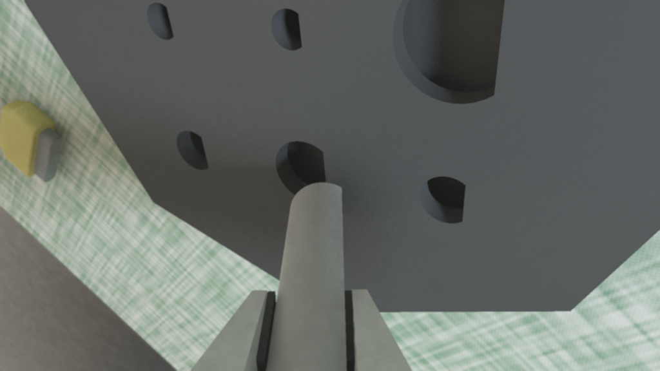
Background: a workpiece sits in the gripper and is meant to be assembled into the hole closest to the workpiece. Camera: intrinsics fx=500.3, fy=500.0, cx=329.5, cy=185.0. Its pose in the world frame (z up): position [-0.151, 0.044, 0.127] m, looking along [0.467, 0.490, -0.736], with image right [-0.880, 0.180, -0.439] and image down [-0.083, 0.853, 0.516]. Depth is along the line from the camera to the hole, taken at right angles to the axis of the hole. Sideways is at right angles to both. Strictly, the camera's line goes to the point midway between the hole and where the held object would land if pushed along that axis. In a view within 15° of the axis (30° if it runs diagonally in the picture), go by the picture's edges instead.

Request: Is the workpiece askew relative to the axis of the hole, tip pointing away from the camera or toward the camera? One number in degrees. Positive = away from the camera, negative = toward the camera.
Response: 20
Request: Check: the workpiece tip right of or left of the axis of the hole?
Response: right
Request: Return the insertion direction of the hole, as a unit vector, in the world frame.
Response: [0.00, 0.00, -1.00]
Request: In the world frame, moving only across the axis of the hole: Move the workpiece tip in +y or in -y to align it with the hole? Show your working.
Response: Move right ≈ -10.6 mm, along [-0.71, 0.71, 0.00]
Move away from the camera ≈ 0.4 mm, along [0.71, 0.71, 0.00]
y: -10.6 × 0.71 + 0.4 × 0.71 = -7.2 mm
So: -y
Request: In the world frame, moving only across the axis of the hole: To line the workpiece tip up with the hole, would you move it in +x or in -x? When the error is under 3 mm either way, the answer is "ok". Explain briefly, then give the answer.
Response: Move right ≈ -10.6 mm, along [-0.71, 0.71, 0.00]
Move away from the camera ≈ 0.4 mm, along [0.71, 0.71, 0.00]
x: -10.6 × -0.71 + 0.4 × 0.71 = 7.8 mm
So: +x
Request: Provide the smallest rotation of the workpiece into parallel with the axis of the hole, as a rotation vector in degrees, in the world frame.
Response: [-1, 26, 0]
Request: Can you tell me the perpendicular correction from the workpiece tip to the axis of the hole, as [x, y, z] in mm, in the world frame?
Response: [7.8, -7.2, 0.0]
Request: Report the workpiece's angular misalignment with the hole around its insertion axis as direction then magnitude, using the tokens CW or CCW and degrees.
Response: CW 2
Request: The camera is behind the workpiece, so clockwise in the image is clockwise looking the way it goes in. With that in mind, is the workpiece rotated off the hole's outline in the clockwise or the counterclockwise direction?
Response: It's rotated off in the clockwise direction.
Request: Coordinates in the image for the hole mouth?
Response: (305, 172)
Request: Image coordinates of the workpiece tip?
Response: (323, 209)
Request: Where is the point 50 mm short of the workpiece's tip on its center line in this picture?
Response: (318, 345)
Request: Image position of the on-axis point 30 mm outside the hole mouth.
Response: (248, 233)
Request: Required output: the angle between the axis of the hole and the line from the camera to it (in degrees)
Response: 43 degrees
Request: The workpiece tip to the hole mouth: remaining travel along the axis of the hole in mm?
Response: 7.0 mm
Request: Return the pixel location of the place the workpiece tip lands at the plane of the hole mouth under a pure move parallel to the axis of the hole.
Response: (333, 196)
